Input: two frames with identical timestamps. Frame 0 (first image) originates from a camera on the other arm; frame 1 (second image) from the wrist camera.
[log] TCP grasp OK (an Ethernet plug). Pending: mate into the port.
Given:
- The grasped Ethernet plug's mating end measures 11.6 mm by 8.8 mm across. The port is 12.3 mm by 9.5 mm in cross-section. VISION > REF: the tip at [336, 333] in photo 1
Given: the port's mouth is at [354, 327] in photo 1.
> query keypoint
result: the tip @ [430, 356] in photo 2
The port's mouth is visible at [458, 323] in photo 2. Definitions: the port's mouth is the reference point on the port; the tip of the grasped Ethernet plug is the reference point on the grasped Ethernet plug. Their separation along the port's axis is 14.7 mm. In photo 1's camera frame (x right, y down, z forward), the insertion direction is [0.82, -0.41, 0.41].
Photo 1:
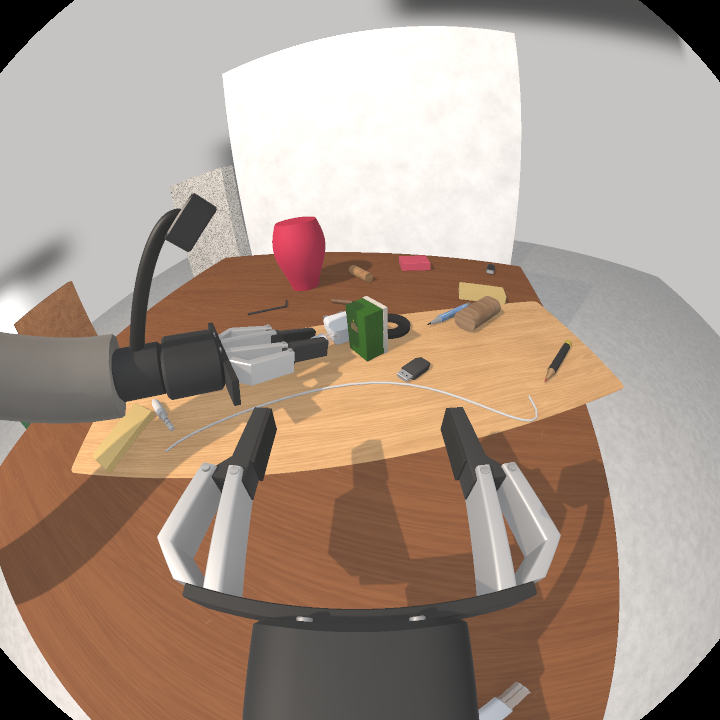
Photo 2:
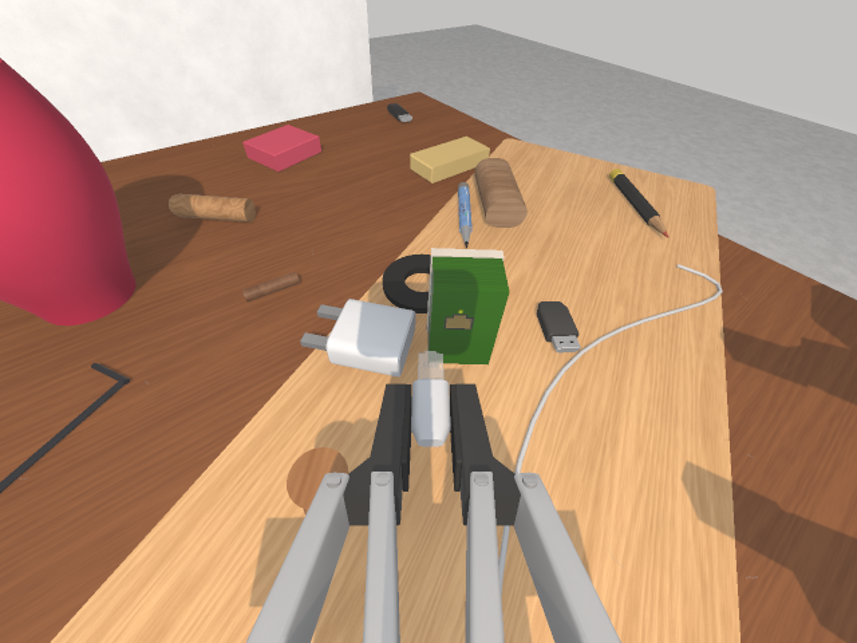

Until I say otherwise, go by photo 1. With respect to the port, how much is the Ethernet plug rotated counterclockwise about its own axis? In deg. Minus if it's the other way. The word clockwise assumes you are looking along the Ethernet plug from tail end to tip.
+2

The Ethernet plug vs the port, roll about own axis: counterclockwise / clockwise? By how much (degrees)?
counterclockwise, 2°

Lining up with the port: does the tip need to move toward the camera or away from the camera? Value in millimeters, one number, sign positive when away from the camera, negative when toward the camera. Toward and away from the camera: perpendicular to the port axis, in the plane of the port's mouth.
-15

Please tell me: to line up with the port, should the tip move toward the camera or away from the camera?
toward

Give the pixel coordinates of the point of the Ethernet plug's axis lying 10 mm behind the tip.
[329, 337]

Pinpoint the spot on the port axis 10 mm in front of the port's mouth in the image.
[346, 330]

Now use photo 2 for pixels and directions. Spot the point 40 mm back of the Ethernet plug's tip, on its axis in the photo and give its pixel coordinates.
[430, 439]

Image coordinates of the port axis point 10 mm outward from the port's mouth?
[459, 339]

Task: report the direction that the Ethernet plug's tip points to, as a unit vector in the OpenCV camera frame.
[0.00, -0.78, 0.63]

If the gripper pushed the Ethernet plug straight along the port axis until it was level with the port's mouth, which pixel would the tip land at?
[430, 332]

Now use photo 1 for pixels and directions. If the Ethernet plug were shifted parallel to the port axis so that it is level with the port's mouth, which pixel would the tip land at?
[347, 328]

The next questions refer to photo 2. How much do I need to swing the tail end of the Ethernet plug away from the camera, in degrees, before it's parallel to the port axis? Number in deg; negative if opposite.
-2

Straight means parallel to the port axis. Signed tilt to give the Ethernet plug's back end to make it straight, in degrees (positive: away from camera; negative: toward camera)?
-2°
